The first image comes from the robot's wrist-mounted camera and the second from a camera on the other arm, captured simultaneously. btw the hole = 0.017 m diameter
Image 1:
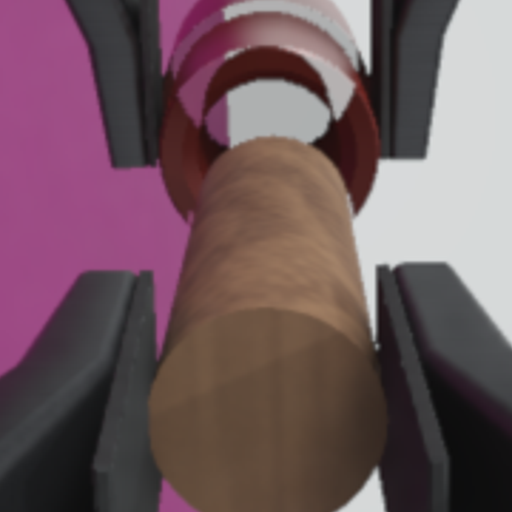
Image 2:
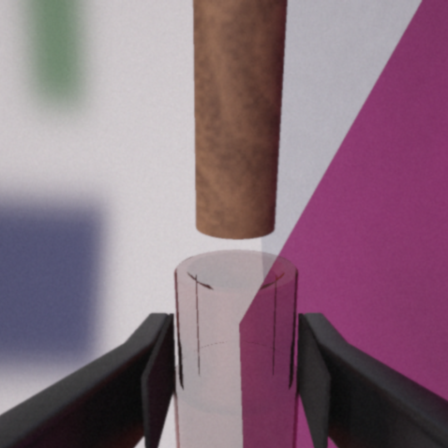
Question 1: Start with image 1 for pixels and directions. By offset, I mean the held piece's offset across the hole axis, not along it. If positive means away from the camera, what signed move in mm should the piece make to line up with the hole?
-4 mm
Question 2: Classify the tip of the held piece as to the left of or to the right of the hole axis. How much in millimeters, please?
0 mm
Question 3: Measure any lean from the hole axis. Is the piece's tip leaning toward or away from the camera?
It's leaning away from the camera.
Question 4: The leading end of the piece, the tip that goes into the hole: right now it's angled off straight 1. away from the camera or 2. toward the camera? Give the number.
1
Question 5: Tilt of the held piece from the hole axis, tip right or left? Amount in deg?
1° right
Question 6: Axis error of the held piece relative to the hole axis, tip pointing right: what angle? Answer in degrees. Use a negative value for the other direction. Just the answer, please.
1
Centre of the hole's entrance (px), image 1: (269, 155)
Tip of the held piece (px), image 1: (272, 209)
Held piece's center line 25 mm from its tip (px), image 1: (270, 280)
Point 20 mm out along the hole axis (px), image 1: (271, 206)
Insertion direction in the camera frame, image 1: [0.00, -0.23, 0.97]
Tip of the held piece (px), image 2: (235, 226)
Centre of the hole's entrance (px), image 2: (236, 268)
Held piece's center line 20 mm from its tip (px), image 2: (237, 128)
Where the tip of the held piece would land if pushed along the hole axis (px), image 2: (235, 261)
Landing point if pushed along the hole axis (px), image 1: (271, 189)
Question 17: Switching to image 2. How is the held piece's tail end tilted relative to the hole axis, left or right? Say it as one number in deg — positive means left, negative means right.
-1
